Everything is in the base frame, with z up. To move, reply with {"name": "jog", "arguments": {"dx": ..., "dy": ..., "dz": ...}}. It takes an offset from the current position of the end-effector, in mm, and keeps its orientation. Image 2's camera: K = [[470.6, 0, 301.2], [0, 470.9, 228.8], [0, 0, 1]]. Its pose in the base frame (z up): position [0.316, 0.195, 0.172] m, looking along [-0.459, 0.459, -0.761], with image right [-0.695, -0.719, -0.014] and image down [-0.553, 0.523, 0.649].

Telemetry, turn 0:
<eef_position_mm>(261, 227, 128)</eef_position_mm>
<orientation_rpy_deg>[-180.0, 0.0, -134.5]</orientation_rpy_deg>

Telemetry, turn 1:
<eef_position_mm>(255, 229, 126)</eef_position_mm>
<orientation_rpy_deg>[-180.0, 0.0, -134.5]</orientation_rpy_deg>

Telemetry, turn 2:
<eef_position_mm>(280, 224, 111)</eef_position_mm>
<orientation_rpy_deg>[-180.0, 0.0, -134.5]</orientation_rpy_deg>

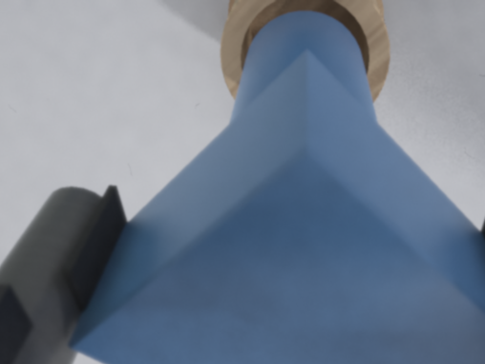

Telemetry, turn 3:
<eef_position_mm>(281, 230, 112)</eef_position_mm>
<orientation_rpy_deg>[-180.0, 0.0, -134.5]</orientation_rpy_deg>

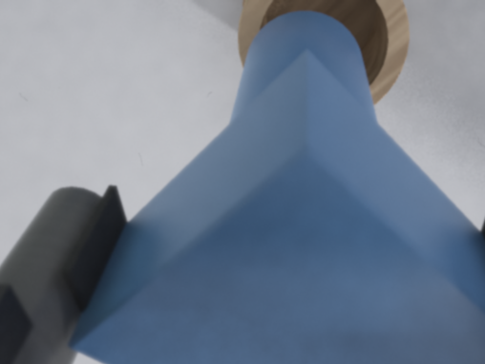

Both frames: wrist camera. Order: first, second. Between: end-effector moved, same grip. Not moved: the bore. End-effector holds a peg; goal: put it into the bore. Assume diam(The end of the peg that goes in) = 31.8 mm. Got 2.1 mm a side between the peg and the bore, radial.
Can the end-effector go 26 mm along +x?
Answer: {"name": "jog", "arguments": {"dx": 26, "dy": 0, "dz": 0}}

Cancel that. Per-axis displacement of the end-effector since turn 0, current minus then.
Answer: (20, 3, -16)
